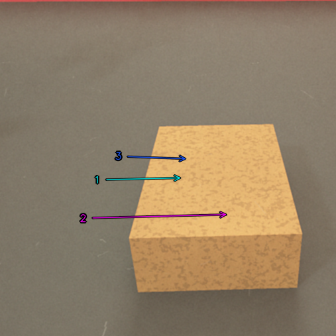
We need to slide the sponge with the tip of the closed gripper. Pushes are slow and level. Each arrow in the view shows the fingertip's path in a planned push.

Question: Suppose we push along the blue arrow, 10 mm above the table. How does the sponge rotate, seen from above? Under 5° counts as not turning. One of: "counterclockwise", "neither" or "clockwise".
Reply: clockwise
